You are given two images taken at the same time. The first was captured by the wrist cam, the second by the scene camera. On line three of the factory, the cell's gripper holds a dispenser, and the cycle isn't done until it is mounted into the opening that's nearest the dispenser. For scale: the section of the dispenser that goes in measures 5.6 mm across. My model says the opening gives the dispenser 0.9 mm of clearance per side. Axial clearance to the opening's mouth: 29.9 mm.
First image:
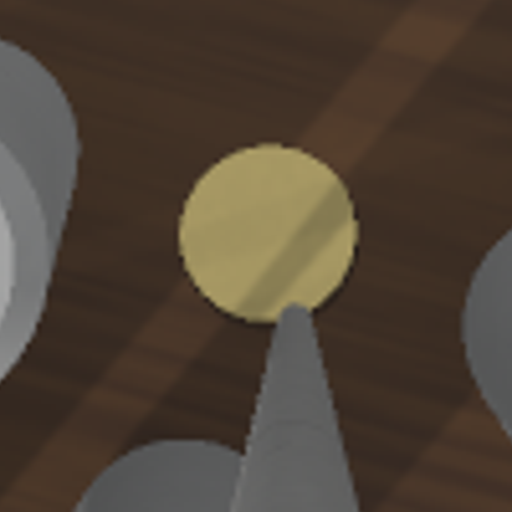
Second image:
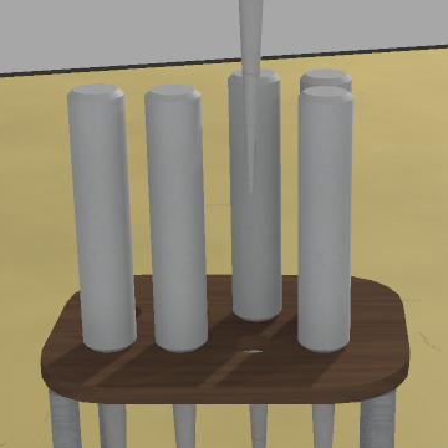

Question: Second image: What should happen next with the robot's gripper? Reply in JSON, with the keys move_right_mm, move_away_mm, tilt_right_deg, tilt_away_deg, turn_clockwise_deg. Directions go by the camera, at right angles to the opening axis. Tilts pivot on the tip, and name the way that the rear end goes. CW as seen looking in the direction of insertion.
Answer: {"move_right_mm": 0.0, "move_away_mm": -0.1, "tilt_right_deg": -1, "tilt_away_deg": -6, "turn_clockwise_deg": 0}
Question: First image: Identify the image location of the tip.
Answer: [294, 319]
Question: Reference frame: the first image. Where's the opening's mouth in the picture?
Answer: [269, 237]
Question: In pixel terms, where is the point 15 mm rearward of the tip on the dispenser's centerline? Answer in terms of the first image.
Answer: [294, 425]
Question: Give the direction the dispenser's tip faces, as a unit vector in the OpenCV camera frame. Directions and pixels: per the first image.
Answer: [0.00, 0.05, 1.00]
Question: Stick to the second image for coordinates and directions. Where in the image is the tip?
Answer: [250, 192]
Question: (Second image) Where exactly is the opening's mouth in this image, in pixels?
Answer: [253, 343]
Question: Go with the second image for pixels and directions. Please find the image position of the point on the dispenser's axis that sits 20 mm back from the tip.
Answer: [250, 80]
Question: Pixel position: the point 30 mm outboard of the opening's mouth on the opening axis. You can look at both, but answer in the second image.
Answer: [250, 191]
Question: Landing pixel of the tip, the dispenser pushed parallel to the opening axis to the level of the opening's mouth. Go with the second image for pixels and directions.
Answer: [253, 343]
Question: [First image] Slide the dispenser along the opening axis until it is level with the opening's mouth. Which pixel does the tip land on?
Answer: [269, 239]
